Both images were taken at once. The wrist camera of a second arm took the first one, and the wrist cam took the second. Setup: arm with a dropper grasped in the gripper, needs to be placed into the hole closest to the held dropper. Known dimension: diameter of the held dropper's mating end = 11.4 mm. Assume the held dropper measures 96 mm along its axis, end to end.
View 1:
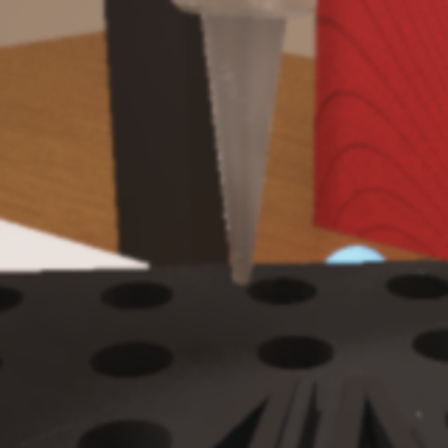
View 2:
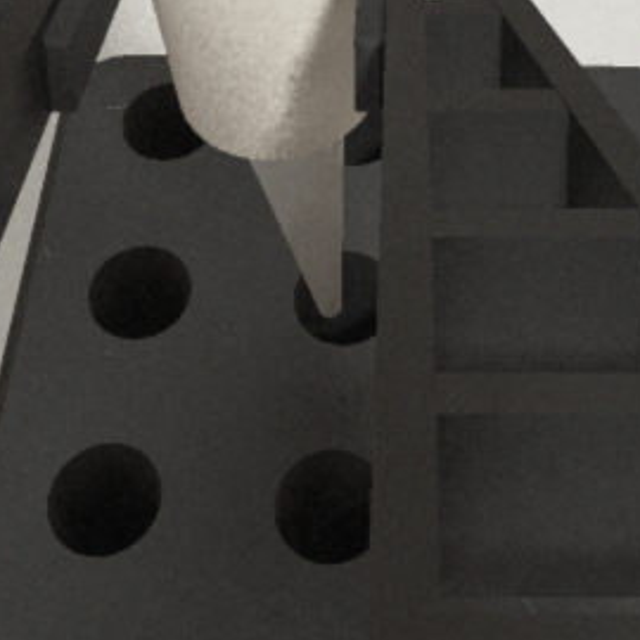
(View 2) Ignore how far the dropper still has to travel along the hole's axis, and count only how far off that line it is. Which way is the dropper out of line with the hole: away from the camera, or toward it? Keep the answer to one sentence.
It is out of line toward the camera.
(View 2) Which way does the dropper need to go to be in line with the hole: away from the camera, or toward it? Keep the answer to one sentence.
It needs to go away from the camera.
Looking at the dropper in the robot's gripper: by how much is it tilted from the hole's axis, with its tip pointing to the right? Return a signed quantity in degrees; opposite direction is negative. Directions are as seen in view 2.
5
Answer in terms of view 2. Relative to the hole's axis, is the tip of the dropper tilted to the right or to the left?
right
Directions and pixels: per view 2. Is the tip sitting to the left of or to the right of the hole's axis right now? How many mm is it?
1.7 mm left
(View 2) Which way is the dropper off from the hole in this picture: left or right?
left
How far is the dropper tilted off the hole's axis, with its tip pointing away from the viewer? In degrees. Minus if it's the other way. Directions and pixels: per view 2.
-2
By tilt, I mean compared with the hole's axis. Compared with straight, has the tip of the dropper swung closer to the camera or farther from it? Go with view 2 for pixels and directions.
closer
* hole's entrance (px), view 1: [295, 352]
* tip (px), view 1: [241, 281]
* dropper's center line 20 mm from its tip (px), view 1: [243, 143]
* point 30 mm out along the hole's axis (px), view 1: [296, 156]
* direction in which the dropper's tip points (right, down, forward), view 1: [-0.06, 0.95, 0.30]
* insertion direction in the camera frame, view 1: [-0.05, 0.92, 0.39]
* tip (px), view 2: [330, 307]
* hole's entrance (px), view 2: [344, 297]
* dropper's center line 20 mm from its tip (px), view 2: [306, 195]
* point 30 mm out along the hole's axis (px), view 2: [337, 142]
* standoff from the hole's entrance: 11.3 mm
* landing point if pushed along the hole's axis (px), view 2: [333, 360]
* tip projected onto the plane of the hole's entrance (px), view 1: [242, 352]
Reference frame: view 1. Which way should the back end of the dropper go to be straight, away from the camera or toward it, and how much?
Toward the camera, 5 degrees.
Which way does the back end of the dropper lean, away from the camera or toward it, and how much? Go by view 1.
Away from the camera, 5 degrees.
